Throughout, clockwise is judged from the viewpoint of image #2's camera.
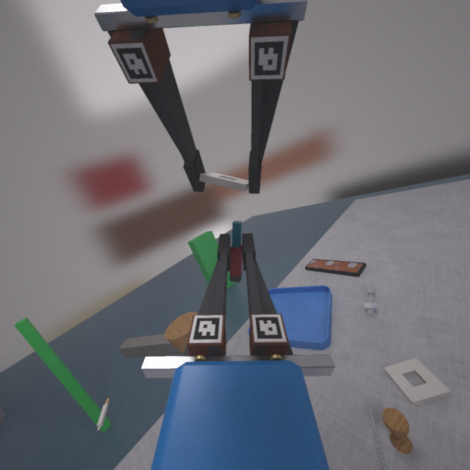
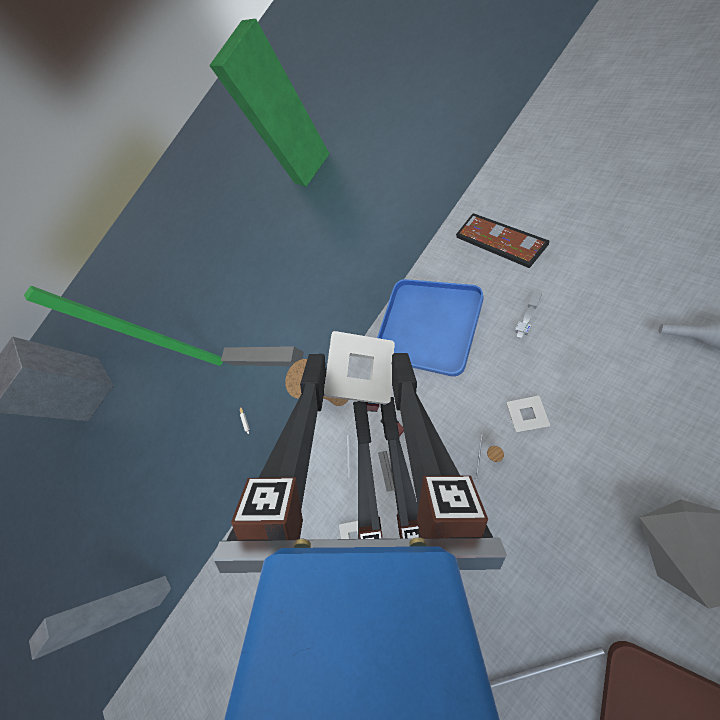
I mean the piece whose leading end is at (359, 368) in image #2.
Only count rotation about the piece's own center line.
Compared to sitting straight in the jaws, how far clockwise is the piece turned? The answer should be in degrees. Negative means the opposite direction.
6
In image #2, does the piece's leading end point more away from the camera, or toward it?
away
